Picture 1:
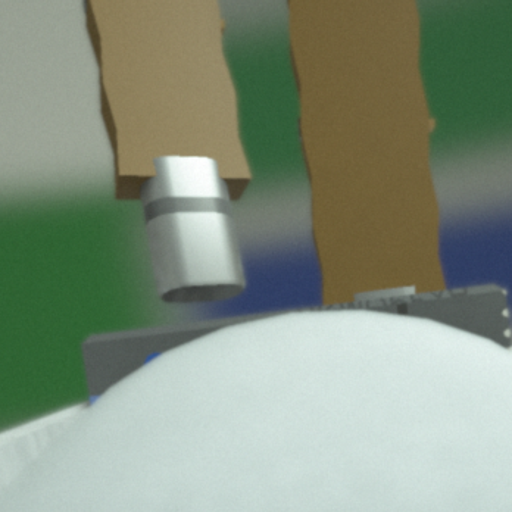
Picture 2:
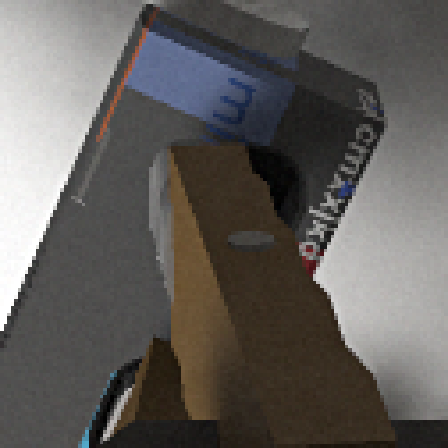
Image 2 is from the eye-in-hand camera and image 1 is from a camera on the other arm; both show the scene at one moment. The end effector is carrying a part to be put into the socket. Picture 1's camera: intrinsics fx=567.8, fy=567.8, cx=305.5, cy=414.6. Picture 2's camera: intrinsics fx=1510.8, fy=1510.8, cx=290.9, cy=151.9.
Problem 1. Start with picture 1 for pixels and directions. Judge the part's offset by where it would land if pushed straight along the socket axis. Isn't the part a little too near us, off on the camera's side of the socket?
Yes
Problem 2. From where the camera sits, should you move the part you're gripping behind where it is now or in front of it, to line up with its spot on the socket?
Behind
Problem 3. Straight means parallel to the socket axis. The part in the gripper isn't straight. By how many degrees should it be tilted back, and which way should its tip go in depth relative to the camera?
9°, tip away from the camera
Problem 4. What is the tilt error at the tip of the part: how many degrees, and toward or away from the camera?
9° toward the camera
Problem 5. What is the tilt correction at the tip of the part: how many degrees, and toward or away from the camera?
9° away from the camera
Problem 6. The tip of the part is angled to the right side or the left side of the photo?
It is angled to the right side.
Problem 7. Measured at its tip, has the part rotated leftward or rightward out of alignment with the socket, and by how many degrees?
Rightward, 2°
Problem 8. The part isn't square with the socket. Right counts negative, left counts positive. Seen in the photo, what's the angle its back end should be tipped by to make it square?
-2°
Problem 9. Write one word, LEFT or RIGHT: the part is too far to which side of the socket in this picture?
LEFT
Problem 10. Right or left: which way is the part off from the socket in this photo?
It's off to the left.
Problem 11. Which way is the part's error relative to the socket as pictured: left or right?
Left
